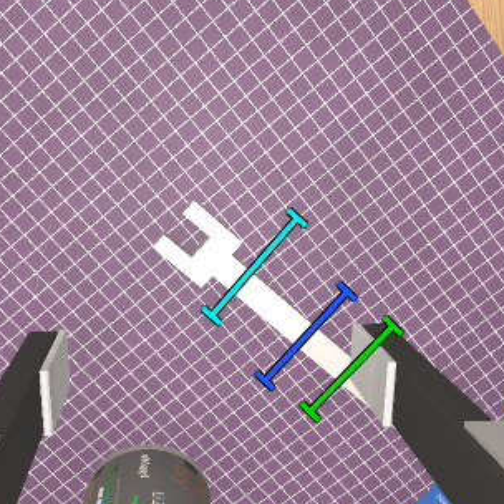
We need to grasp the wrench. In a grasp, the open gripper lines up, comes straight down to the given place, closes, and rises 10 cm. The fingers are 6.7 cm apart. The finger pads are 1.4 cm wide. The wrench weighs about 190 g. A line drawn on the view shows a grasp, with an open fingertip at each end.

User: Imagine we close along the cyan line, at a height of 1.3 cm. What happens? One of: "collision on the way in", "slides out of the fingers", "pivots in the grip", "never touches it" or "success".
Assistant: never touches it
